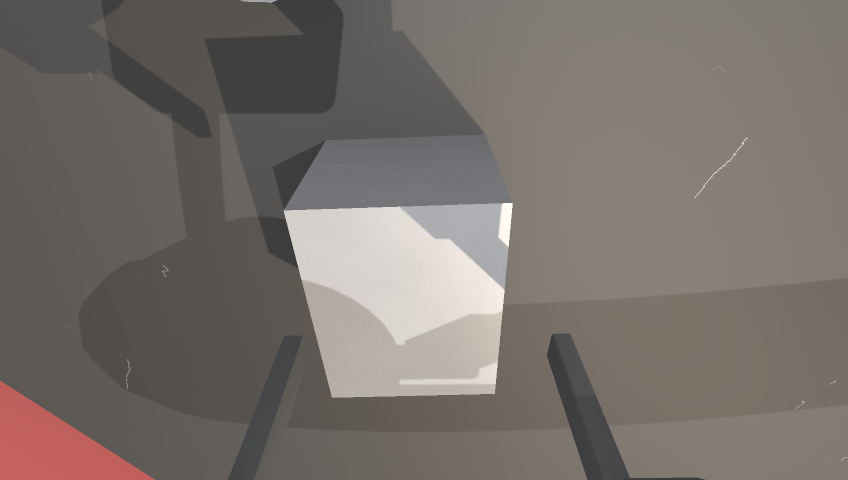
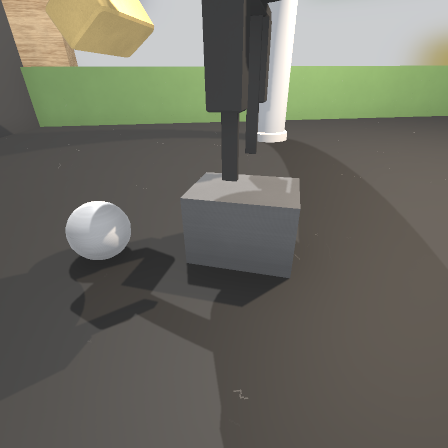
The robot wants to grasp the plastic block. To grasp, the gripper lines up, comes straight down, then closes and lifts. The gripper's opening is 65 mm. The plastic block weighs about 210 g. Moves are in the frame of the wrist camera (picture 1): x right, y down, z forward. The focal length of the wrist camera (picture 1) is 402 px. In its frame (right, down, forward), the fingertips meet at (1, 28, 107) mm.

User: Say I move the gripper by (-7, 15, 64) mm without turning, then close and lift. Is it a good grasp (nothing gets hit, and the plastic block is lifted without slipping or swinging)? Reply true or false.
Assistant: false
